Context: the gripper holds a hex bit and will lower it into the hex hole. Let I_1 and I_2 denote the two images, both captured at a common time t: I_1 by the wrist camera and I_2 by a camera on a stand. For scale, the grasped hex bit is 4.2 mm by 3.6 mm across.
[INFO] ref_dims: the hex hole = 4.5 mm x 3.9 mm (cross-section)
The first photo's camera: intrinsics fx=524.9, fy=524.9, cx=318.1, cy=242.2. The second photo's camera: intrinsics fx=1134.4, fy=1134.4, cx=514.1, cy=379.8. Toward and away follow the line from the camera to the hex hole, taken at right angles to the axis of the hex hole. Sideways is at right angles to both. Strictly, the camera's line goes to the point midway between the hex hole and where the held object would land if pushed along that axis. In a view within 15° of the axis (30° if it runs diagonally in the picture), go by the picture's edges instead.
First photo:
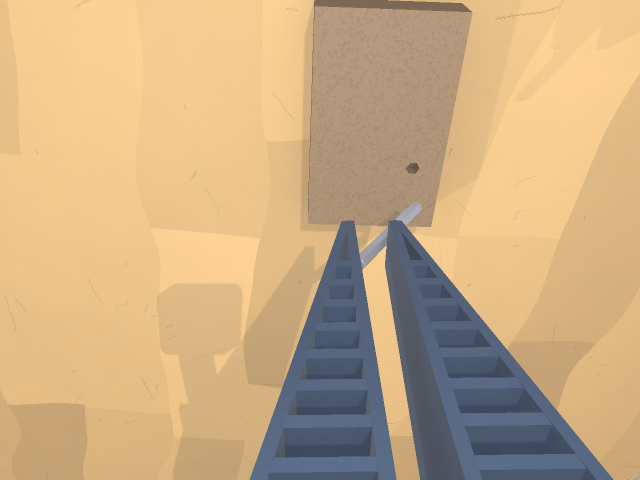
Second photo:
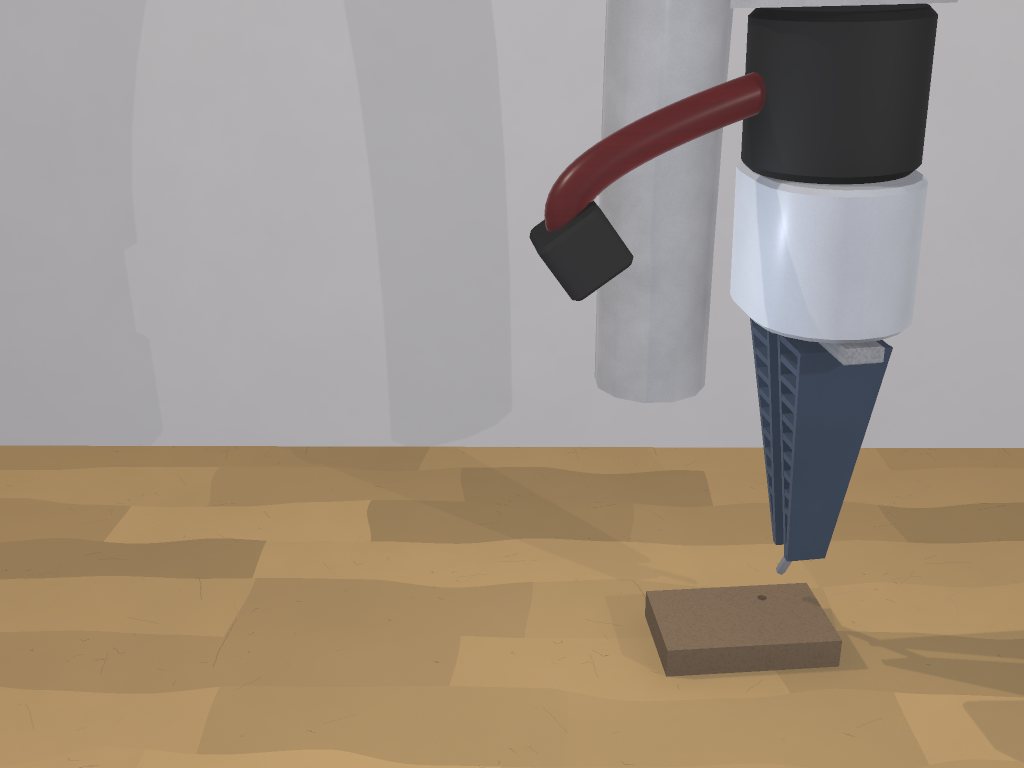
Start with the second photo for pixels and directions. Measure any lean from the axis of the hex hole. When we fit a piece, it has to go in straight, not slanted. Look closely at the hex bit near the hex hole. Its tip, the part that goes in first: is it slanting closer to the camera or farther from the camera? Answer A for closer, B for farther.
B
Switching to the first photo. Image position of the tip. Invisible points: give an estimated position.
(416, 206)
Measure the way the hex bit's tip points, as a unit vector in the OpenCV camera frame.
[0.56, -0.47, 0.68]
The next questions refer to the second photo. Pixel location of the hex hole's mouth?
(762, 597)
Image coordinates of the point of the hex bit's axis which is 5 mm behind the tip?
(783, 565)
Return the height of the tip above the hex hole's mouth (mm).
12.9 mm
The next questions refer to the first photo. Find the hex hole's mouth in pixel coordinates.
(412, 168)
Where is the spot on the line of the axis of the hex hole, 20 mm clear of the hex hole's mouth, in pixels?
(423, 199)
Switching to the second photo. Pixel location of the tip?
(780, 570)
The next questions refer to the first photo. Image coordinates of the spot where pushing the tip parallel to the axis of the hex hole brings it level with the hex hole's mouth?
(410, 187)
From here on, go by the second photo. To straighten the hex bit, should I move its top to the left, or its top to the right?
Top to the left
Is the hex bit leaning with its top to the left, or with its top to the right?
Top to the right
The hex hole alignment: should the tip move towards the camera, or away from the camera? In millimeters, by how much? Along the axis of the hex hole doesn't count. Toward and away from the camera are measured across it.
Towards, 2.6 mm
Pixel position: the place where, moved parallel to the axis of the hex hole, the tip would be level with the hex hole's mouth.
(777, 596)
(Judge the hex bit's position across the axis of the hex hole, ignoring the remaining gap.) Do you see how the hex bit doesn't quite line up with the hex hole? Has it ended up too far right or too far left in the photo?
It's ended up too far right.
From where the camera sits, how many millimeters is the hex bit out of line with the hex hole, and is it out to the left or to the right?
6.6 mm, to the right
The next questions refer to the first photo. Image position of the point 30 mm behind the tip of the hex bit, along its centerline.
(370, 252)
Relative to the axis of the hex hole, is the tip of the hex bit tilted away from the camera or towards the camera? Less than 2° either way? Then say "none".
Away
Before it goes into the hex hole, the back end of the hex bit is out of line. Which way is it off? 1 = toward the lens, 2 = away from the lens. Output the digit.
1
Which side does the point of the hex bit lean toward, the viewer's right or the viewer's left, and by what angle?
The viewer's right, 32°
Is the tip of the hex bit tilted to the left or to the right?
The tip is tilted to the right.
